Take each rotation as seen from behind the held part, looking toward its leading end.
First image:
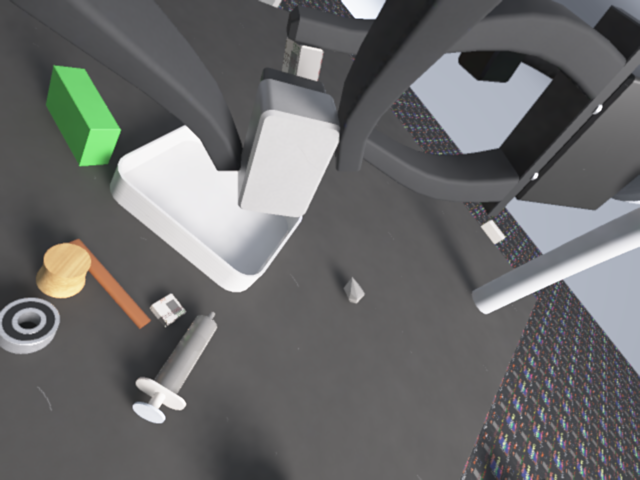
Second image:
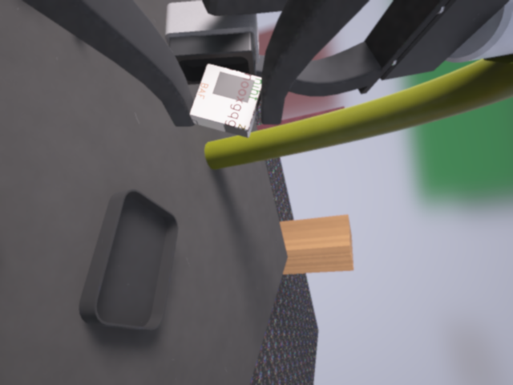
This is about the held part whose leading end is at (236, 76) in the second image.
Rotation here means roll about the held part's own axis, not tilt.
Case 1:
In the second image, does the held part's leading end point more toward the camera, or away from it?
away

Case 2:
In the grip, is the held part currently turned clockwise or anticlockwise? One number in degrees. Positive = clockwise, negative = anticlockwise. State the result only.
-1
